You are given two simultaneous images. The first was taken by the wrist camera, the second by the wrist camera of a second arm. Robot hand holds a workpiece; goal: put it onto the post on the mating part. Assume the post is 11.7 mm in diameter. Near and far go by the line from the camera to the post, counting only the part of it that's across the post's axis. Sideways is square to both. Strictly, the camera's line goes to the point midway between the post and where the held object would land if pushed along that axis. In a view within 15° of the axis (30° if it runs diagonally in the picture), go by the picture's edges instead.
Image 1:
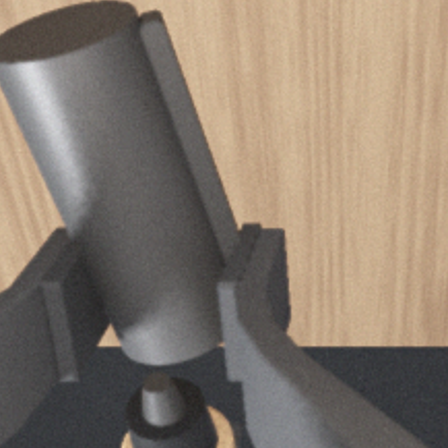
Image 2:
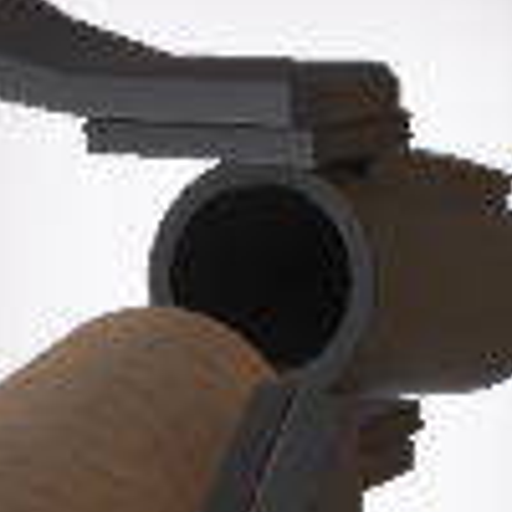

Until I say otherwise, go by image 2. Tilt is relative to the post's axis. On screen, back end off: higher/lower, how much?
Lower, 11°
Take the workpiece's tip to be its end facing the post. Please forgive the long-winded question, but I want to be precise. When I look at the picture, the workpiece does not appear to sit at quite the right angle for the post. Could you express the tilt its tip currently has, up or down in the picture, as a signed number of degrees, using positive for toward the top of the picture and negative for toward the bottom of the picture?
+11°
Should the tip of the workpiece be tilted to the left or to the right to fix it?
The tip should be tilted to the right.
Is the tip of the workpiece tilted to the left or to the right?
The tip is tilted to the left.
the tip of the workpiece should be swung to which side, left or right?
right
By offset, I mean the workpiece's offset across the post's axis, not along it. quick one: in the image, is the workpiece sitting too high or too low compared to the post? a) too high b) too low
a
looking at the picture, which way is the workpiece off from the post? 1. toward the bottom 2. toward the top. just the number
2
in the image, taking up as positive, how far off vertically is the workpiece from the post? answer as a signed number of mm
+5 mm
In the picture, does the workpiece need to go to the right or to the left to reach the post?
It needs to go to the left.
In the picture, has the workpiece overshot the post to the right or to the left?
It has overshot to the right.
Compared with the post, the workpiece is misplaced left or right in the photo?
Right
